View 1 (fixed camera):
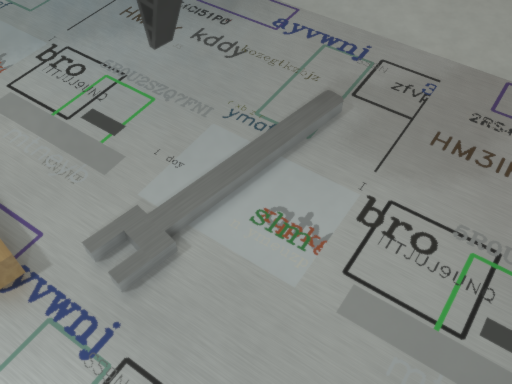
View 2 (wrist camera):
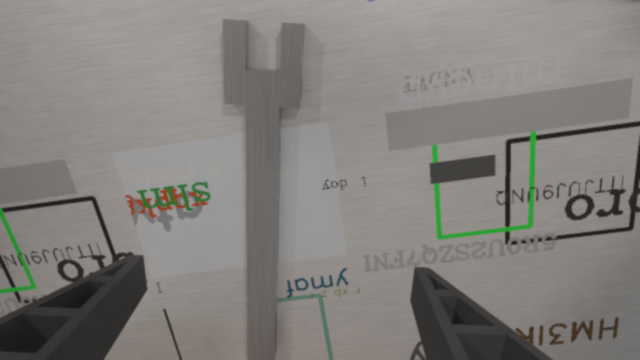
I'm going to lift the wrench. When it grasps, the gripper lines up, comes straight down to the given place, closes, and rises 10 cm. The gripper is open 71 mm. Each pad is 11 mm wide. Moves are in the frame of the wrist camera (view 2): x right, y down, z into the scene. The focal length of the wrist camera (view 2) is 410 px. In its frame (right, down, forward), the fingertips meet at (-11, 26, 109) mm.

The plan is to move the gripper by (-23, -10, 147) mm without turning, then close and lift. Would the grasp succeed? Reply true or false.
true
